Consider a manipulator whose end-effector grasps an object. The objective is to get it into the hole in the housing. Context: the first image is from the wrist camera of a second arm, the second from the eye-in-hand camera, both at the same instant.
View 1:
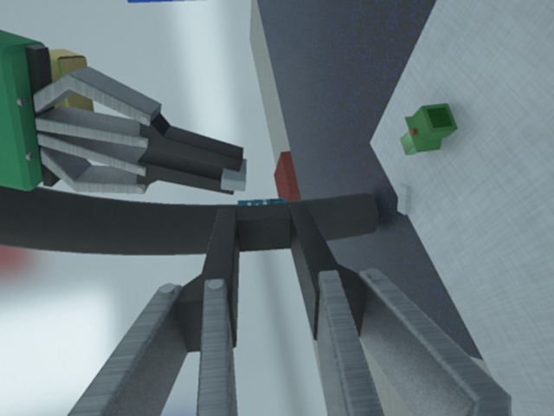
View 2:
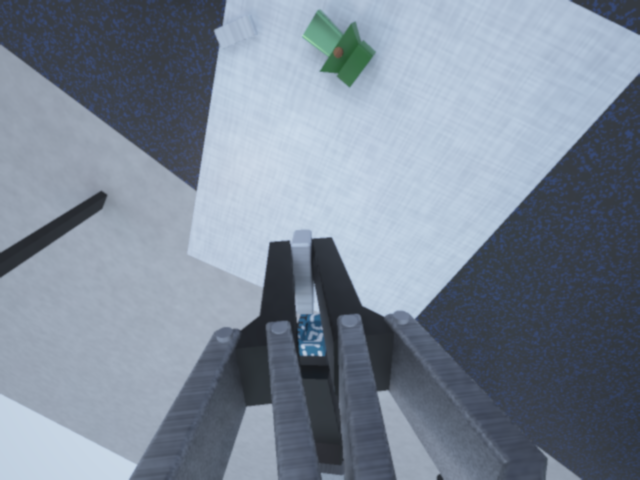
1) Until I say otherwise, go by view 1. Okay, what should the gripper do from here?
Swing the object's tail end 8° to the far side, pivoting on its leading end. Turn it 10° clockwise, as seen from its tail end. Move the object 17 mm right and 6 mm to the far side. Then push it straight in.
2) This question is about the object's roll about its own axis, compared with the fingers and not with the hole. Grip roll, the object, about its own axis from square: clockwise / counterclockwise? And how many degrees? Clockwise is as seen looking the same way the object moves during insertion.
clockwise, 8°
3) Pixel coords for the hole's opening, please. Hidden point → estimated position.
(262,214)
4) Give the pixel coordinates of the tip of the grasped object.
(233,185)
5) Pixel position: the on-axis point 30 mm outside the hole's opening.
(259,194)
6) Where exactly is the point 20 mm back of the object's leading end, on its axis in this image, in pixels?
(234,172)
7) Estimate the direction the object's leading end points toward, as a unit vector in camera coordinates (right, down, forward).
[0.06, 0.56, -0.83]
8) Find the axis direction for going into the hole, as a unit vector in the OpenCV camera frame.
[0.09, 0.44, -0.90]
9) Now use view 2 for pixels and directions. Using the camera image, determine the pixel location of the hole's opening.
(310,328)
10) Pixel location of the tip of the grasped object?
(305,305)
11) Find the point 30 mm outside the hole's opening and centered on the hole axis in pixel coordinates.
(300,285)
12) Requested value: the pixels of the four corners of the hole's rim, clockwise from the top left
(306,318), (321,318), (315,339), (299,339)
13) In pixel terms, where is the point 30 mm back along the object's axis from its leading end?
(302,250)
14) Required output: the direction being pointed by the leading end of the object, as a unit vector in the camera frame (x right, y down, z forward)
[0.03, 0.90, 0.44]
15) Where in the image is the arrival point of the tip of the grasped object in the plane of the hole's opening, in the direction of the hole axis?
(316,350)
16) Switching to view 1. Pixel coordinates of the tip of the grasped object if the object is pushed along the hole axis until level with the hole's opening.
(231,204)
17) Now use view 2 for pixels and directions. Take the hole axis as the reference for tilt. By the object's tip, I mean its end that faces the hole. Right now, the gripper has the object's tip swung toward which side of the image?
Left
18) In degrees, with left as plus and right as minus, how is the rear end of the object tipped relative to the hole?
-8°
